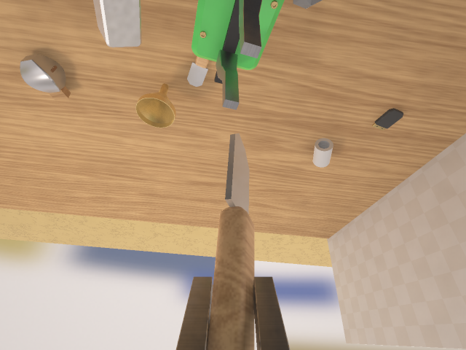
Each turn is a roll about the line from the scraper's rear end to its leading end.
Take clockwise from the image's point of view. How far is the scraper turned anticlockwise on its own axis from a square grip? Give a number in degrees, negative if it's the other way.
+16

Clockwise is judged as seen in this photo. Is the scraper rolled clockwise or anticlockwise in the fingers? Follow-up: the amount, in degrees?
anticlockwise, 16°
